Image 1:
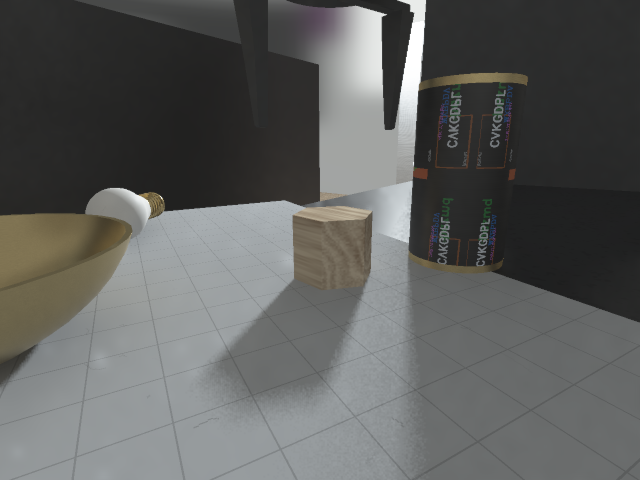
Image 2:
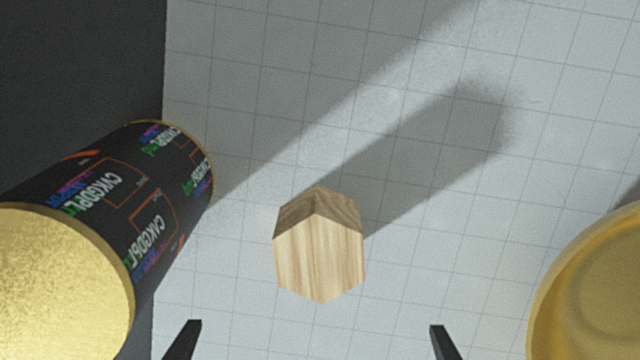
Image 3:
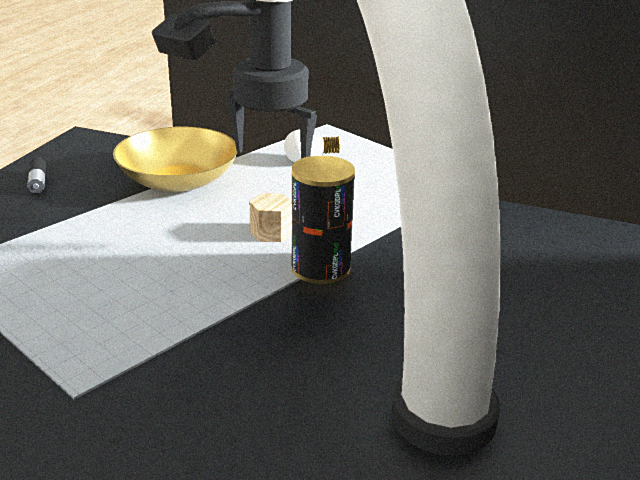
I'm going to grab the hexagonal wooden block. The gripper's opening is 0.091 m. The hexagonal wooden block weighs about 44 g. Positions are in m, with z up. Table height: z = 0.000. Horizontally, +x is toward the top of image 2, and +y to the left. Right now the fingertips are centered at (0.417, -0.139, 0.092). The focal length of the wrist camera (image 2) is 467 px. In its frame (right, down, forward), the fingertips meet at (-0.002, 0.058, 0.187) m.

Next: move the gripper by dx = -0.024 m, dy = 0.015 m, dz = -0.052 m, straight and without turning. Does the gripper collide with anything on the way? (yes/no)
no
